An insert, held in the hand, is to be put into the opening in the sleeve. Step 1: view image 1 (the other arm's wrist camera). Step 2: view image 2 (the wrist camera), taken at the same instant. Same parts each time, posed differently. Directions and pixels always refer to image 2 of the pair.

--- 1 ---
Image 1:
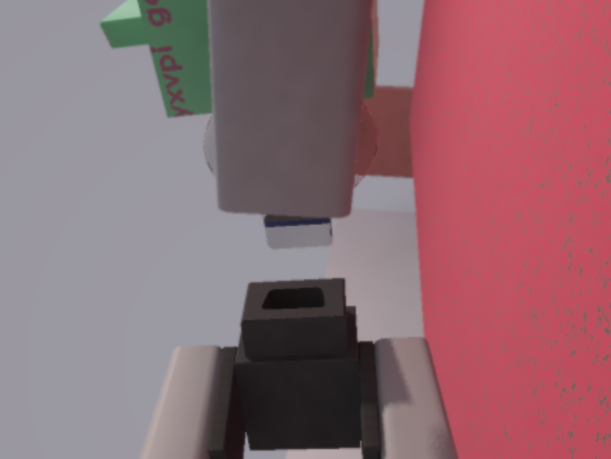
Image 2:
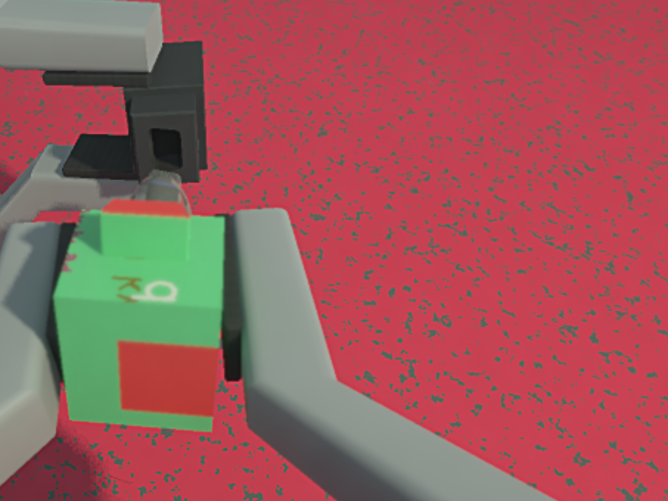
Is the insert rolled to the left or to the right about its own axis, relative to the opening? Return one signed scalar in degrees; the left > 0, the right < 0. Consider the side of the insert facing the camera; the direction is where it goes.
-4.7

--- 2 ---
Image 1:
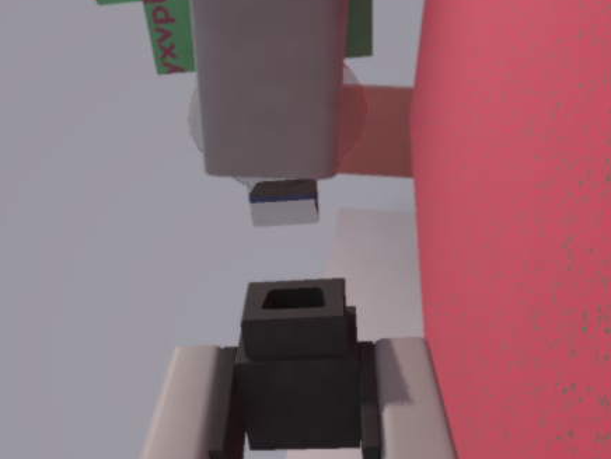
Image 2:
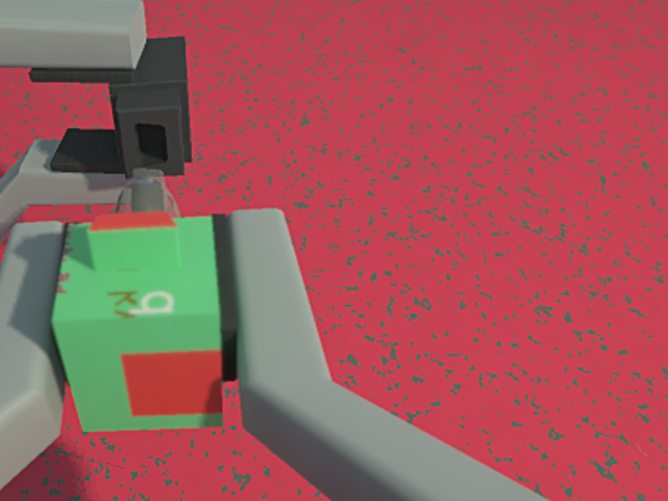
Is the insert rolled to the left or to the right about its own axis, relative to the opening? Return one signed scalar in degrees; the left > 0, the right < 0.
0.0
